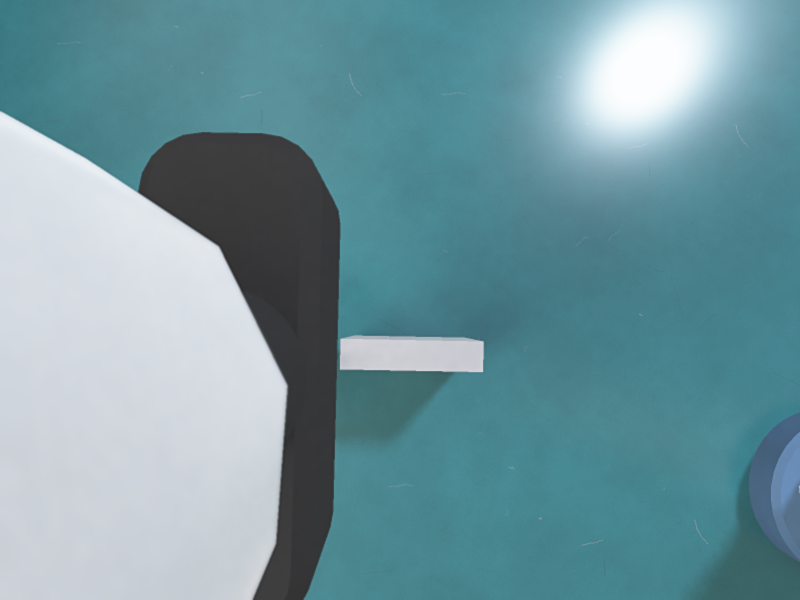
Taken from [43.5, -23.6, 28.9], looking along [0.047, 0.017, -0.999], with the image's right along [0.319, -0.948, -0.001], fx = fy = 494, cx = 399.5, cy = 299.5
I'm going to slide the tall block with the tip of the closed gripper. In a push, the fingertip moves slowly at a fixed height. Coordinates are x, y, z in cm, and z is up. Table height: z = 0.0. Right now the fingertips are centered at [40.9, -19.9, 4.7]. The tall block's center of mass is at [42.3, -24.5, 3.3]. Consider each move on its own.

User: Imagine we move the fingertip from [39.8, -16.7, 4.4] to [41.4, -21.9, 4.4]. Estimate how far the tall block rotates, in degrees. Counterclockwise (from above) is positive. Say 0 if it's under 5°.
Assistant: 0

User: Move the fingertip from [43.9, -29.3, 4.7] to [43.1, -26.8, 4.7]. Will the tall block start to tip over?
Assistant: No.

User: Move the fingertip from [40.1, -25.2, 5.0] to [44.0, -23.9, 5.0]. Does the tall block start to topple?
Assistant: Yes

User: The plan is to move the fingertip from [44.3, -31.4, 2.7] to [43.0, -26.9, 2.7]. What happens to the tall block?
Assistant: It slides along with almost no turn.
